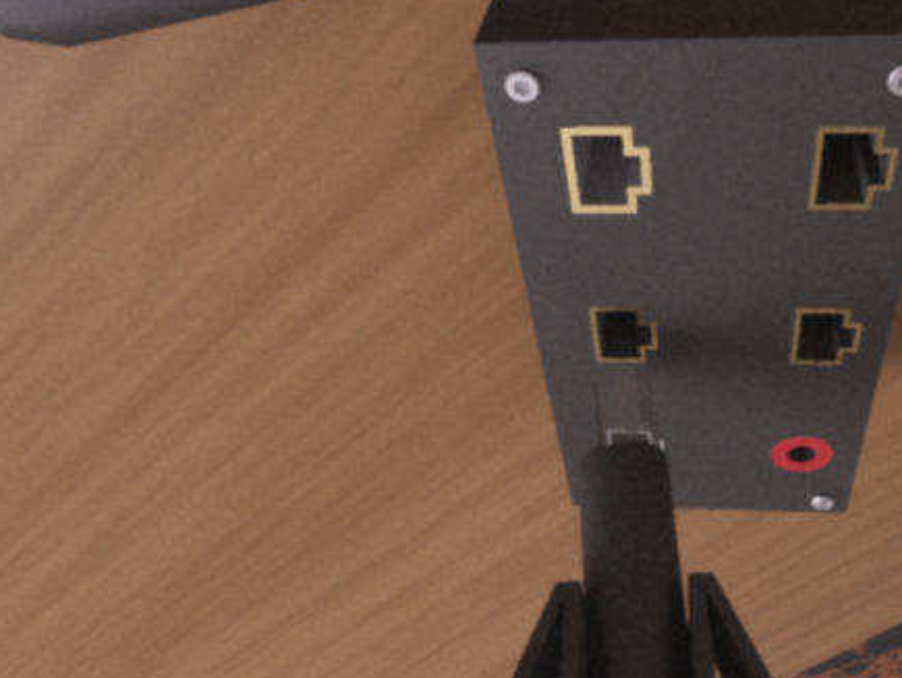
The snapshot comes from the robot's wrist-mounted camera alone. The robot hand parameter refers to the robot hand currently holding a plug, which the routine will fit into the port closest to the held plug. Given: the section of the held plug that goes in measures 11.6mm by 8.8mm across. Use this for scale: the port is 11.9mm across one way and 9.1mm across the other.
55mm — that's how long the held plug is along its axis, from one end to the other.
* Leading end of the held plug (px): (616, 383)
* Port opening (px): (618, 335)
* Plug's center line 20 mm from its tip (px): (626, 497)
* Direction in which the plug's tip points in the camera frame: [-0.09, -0.79, 0.61]
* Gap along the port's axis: 0.75 cm
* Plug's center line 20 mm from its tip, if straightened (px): (605, 490)
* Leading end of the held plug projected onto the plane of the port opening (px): (620, 348)
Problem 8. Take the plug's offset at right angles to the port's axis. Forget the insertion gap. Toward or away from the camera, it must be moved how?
Toward the camera
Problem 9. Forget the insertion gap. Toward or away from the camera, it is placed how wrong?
Too far away from the camera
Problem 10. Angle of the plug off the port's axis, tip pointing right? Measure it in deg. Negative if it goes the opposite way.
-9
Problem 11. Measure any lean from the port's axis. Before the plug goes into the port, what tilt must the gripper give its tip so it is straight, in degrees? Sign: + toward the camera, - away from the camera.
-6°
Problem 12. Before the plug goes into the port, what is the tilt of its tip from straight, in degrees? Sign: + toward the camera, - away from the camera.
+6°
